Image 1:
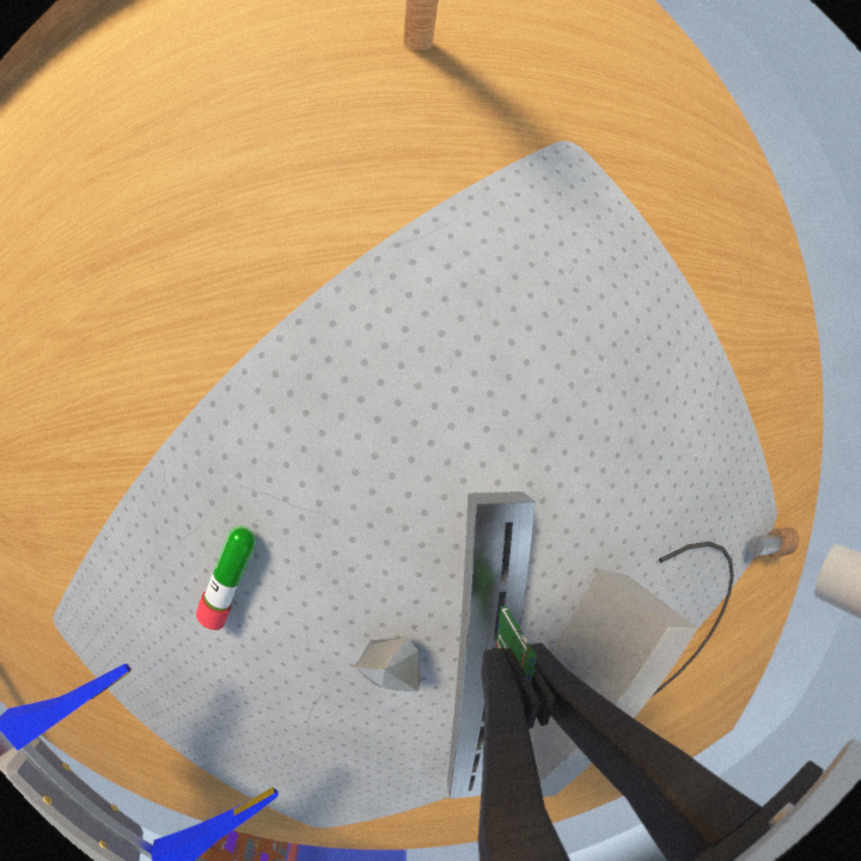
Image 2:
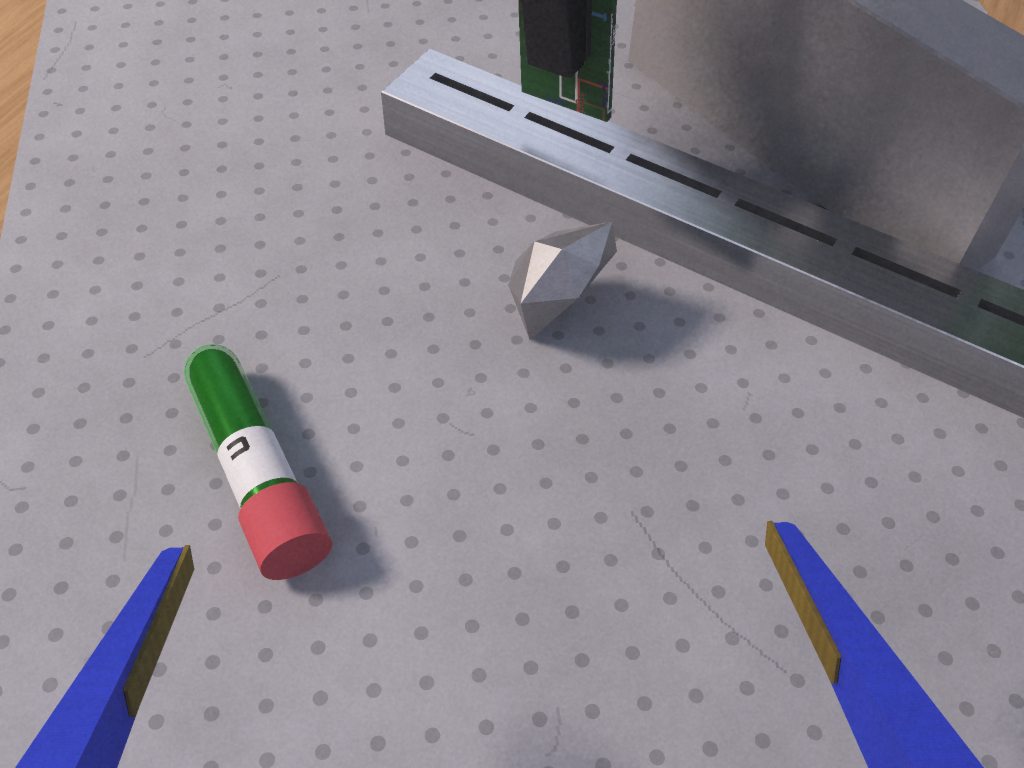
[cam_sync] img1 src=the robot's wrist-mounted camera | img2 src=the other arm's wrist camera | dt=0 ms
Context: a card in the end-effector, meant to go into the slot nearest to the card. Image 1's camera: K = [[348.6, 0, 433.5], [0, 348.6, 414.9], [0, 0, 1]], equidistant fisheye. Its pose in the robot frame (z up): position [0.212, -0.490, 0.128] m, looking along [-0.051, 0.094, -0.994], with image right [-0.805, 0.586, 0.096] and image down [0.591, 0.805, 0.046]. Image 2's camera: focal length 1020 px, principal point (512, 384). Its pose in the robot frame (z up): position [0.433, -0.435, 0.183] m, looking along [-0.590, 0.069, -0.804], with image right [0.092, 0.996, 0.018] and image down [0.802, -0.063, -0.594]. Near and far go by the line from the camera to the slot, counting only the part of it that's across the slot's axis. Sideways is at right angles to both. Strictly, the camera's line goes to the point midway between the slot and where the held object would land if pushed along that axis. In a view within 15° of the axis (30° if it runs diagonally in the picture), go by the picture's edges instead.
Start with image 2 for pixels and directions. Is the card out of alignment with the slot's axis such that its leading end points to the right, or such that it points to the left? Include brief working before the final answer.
Leading end at (565, 105)
10 mm back along its center line: (565, 69)
If it were straight, that would be at (568, 70)
The difference has a component of 2.5 px to the left
At about 4.27 px/mm, that's 2.5 / 4.27 = 0.6 mm
Its back end leans asin(0.6 / 10) = 3° that way, so its leading end points to the right
=> Right
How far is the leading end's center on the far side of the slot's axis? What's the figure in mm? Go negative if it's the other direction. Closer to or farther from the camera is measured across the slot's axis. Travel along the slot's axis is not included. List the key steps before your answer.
Image 2: leading end at (565, 105), slot at (568, 132)
Image 1: leading end at (499, 632), slot at (499, 617)
Let g be the gap along the axis, d the offset away from image 2's camera, and s the offset to the right in image 2
s ≈ -1.3 mm
In image 2 it looks 6.3 mm out along the axis: 0.77 g + 0.64 d = 6.3
In image 1 it looks -2.4 mm across the axis (right is positive): 1.0 d + 0.04 s = -2.4
Solving: g = 10.1 mm, d = -2.3 mm
=> -2.3
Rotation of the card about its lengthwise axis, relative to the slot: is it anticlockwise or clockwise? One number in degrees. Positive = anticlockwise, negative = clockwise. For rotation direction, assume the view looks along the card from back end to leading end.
-1
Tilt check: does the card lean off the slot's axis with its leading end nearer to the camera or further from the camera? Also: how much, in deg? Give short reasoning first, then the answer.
If it were straight, the card would be seen about 52° from end-on
It's seen about 54° from end-on
Its back end leans 54 - 52 = 2° further from the camera, so its leading end points nearer to the camera
=> Nearer, 2°
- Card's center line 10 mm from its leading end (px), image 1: (507, 647)
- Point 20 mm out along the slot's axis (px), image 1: (514, 647)
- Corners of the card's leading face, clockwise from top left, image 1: (500, 606), (505, 605), (499, 656), (494, 656)
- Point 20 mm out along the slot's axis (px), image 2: (574, 64)
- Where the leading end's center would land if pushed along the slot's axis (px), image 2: (563, 138)
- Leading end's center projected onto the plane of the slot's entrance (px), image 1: (493, 617)
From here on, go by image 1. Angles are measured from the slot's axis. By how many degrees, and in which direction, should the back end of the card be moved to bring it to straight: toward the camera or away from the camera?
3°, away from the camera
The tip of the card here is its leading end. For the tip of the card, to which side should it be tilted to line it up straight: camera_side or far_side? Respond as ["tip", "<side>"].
["tip", "camera_side"]
